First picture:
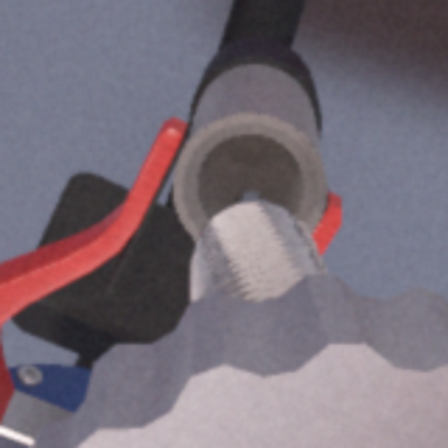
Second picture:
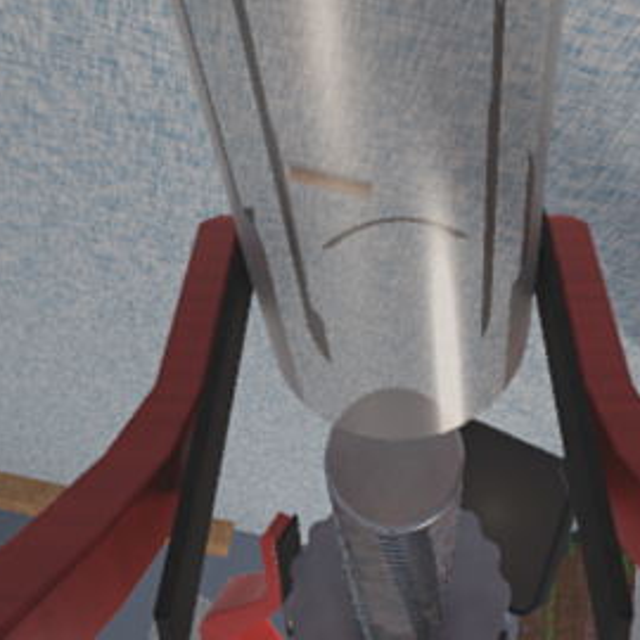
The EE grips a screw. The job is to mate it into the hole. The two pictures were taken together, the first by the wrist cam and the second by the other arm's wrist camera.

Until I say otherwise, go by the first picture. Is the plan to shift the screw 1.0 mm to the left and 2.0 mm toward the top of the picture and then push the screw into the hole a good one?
No. Swing the screw's rear end 4.0° to the left and 2.4° toward the bottom of the picture, pivoting on its tip. Then make that move, and push it straight in.
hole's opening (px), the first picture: (250, 190)
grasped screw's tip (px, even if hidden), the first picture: (254, 260)
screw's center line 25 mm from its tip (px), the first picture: (267, 324)
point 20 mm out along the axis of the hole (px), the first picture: (247, 228)
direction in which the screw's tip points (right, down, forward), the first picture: [-0.12, -0.30, 0.95]
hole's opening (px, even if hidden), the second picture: (399, 310)
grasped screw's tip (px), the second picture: (394, 454)
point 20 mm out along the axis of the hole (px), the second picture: (408, 410)
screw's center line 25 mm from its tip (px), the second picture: (395, 519)
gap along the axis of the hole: 27.7 mm
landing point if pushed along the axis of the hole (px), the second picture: (378, 324)
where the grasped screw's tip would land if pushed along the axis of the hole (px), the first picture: (257, 203)
